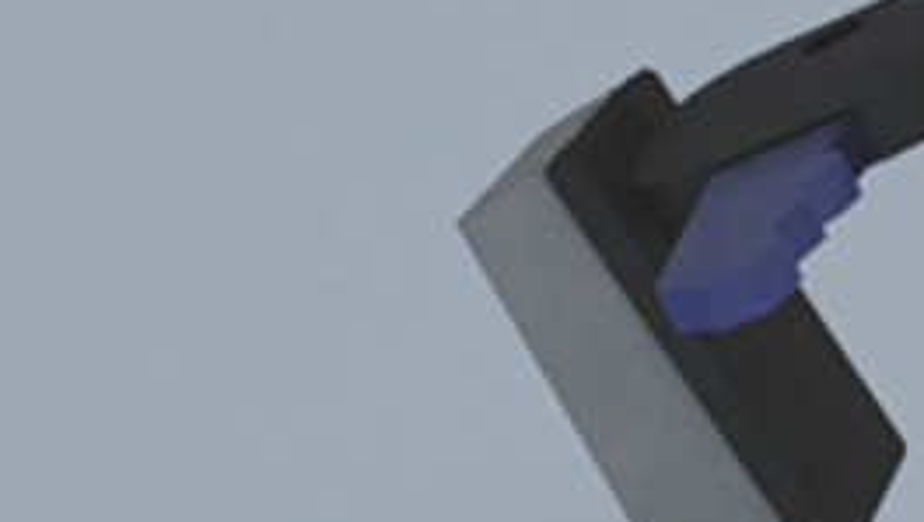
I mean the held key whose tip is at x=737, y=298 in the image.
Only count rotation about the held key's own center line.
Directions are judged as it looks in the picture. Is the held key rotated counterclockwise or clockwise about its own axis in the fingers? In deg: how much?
8° clockwise

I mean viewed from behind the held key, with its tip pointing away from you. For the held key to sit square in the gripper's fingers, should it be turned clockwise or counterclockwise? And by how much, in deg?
8° clockwise

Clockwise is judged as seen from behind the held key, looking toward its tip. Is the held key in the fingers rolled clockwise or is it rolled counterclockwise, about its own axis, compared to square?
counterclockwise
